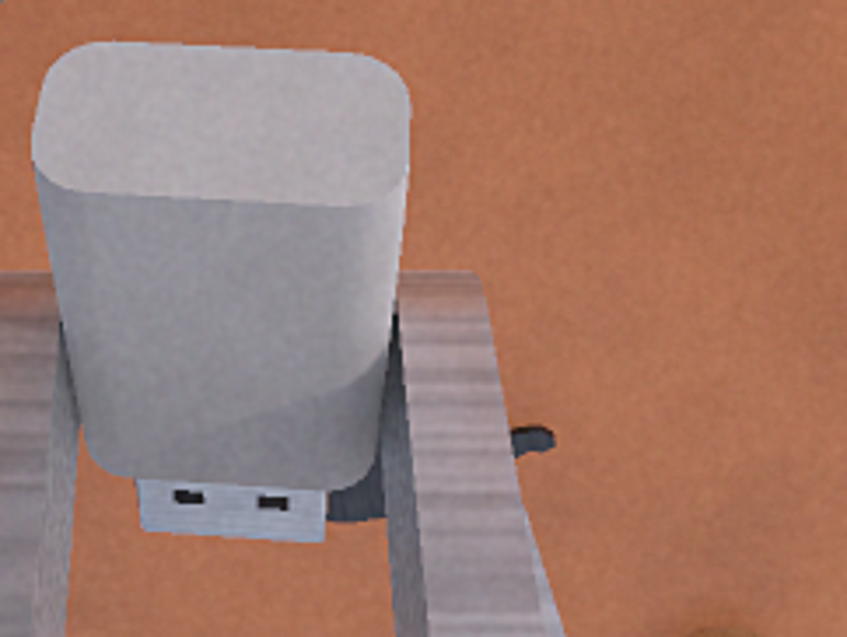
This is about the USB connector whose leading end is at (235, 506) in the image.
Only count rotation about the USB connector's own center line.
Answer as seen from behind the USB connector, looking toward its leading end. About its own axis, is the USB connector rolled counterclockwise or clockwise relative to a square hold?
Clockwise

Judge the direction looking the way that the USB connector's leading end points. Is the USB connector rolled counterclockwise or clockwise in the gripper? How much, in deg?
5° clockwise

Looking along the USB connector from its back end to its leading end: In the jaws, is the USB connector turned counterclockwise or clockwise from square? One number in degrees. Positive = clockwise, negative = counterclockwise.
5

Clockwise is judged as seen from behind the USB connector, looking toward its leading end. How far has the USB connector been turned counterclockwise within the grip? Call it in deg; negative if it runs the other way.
-5
